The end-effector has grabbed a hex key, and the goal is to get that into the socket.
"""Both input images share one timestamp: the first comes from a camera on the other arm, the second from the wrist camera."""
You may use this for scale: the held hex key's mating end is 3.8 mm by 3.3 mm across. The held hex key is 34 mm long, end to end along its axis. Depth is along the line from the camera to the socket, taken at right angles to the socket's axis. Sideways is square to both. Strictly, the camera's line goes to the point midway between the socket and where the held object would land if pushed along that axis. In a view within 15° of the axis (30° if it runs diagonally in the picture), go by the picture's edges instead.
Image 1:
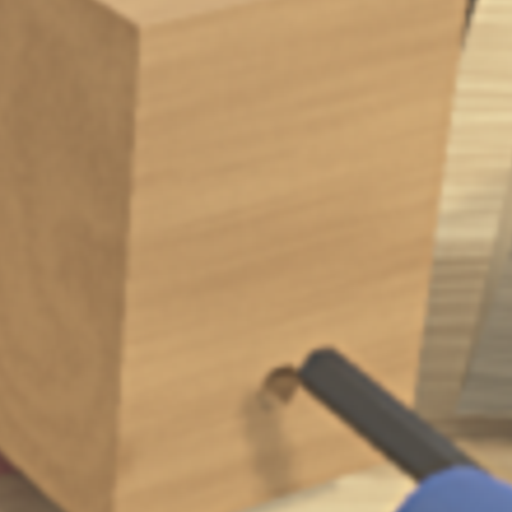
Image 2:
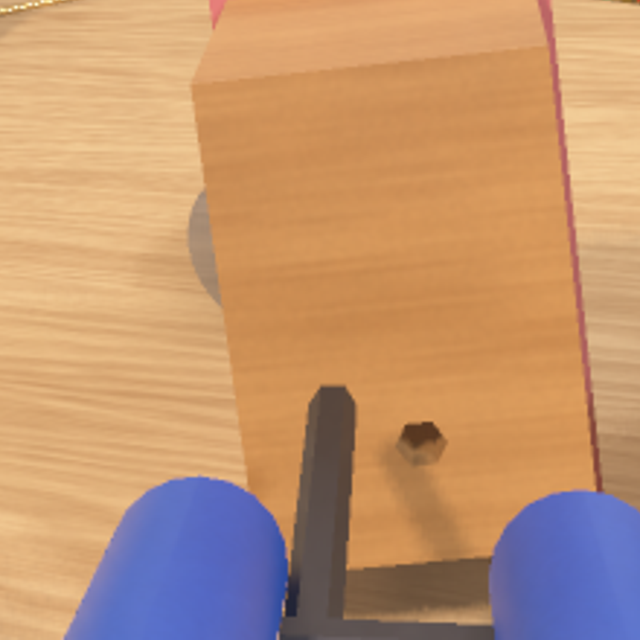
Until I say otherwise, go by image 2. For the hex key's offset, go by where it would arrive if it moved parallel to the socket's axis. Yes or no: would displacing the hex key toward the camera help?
No
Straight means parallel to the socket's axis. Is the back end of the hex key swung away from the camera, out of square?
Yes
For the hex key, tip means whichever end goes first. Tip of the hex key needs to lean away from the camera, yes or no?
Yes
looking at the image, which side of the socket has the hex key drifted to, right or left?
left
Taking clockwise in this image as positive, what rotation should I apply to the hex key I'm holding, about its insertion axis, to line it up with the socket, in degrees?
-8.2°
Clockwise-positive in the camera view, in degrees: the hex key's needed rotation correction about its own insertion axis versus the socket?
-8.2°
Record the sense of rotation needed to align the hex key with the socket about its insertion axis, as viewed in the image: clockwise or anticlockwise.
anticlockwise
